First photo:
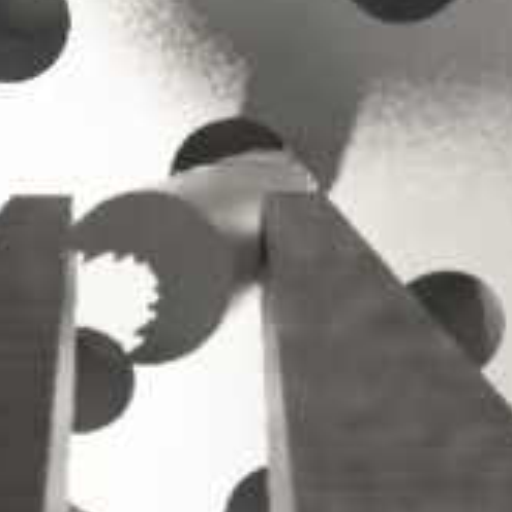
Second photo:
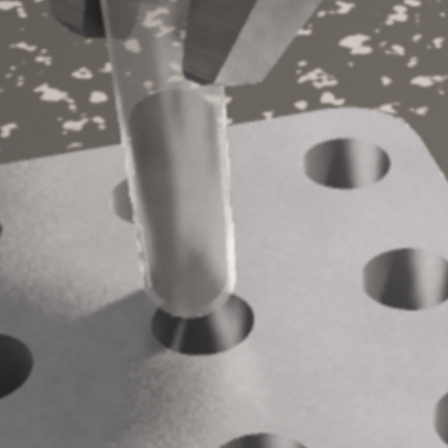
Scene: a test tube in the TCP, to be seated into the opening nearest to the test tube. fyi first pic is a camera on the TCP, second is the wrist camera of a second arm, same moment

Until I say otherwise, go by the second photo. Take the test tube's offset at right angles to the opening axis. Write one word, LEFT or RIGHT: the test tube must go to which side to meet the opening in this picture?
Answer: RIGHT
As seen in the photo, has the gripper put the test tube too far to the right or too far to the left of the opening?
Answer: It has put it too far to the left.
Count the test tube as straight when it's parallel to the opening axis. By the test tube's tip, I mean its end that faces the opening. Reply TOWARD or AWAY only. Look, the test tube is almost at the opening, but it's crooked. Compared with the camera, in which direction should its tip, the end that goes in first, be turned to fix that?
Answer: TOWARD
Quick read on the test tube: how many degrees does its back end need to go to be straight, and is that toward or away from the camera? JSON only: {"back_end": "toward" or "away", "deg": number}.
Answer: {"back_end": "away", "deg": 17.1}
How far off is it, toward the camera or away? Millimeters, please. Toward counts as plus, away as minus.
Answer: -3.2 mm
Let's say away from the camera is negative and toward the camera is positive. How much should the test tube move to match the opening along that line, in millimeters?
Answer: +3.2 mm
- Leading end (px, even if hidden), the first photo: (265, 205)
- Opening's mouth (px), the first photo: (232, 179)
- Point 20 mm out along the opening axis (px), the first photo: (242, 247)
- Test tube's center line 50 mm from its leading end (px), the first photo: (150, 274)
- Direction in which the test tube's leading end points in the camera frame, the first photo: [0.21, -0.13, 0.97]
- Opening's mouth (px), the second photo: (203, 321)
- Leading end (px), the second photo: (190, 283)
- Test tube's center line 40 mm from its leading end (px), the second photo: (165, 51)
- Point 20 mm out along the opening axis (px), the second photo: (189, 183)
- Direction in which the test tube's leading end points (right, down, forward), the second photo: [-0.09, 0.53, 0.85]
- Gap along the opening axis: 3.4 mm
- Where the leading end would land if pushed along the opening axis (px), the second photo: (192, 305)
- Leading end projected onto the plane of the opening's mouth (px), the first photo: (263, 195)
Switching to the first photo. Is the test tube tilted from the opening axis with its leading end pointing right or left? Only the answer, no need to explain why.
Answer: Right
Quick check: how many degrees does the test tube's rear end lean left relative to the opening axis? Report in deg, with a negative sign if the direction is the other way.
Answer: 9.2
